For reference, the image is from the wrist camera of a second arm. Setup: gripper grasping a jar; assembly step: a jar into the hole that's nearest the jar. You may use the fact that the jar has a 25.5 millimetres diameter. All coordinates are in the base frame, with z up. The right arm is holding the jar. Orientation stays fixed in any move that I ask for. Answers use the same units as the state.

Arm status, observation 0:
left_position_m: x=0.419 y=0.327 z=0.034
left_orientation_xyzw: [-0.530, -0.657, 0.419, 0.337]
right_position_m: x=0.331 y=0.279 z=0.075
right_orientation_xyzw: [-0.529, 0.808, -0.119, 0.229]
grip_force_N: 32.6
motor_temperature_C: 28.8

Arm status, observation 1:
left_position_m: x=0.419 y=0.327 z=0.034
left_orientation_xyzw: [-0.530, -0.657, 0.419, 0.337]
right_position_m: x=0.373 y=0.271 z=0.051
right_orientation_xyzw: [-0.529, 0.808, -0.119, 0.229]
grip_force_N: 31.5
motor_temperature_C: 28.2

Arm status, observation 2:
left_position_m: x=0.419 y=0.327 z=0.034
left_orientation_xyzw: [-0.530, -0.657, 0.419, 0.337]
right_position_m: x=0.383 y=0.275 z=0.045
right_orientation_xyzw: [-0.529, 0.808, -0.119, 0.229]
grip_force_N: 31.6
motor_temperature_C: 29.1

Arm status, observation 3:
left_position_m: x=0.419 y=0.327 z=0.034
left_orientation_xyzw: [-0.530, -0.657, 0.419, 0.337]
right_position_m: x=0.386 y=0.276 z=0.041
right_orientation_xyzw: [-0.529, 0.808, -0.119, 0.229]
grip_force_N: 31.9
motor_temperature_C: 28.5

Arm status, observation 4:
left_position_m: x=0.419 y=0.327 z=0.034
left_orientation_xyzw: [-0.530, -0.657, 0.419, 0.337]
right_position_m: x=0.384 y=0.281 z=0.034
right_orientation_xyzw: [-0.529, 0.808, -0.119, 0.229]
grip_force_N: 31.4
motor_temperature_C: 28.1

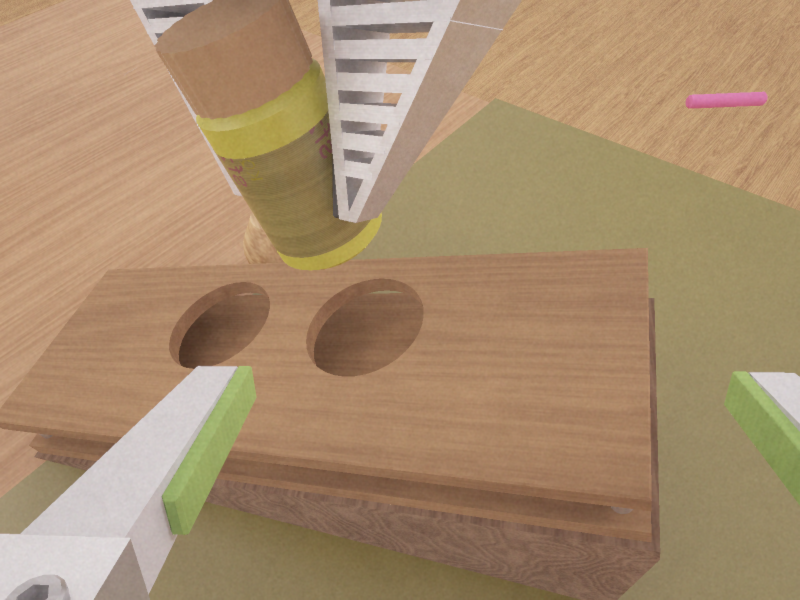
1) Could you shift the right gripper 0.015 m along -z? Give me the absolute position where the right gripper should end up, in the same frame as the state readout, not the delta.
x=0.384 y=0.281 z=0.019

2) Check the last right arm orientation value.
[-0.529, 0.808, -0.119, 0.229]
